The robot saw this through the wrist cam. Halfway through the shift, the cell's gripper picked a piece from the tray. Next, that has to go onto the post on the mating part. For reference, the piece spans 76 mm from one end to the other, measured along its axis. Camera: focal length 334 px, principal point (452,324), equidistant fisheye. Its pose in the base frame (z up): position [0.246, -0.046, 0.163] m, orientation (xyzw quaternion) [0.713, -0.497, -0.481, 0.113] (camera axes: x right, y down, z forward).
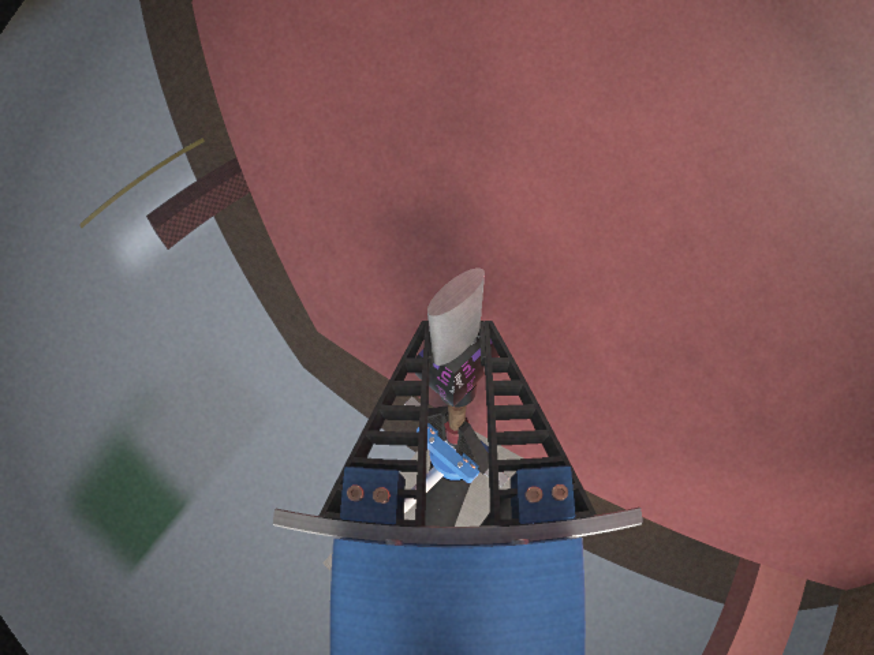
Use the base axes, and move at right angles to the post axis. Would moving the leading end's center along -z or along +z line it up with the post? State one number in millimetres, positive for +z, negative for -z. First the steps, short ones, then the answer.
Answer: Move right ≈ -0.1 mm, along [0.05, -0.83, -0.55]
Move farther from the camera ≈ 2.4 mm, along [0.09, 0.55, -0.83]
z: -0.1 × -0.55 + 2.4 × -0.83 = -1.9 mm
Answer: -1.9
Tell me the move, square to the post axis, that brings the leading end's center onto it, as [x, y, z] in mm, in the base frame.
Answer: [0.2, 1.4, -1.9]
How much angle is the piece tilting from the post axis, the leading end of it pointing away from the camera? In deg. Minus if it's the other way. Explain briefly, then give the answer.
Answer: If it were straight, the piece would be seen about 20° from end-on
It's seen about 24° from end-on
Its tail end leans 24 - 20 = 4° farther from the camera, so its leading end points closer to the camera
Answer: -4
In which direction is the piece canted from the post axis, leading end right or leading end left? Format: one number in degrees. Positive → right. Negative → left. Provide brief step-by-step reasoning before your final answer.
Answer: Leading end at (457,390)
50 mm back along its center line: (457,336)
If it were straight, that would be at (458,343)
The difference has a component of 1.4 px left
At about 2.63 px/mm, that's 1.4 / 2.63 = 0.5 mm
Its tail end leans asin(0.5 / 50) = 1° that way, so its leading end points right
Answer: 1
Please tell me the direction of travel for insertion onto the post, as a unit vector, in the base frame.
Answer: [-0.99, 0.01, -0.10]
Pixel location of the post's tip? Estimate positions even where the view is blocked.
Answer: (457,405)
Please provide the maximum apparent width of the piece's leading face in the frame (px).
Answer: 37
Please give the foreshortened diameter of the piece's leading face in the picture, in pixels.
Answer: 34
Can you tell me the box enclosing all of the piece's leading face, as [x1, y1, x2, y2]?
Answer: [439, 373, 476, 407]
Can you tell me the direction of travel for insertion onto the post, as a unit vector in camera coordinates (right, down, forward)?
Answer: [0.01, 0.52, 0.85]
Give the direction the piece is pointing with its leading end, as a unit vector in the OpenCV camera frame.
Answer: [0.02, 0.58, 0.81]
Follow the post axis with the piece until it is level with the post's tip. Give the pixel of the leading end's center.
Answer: (457,409)
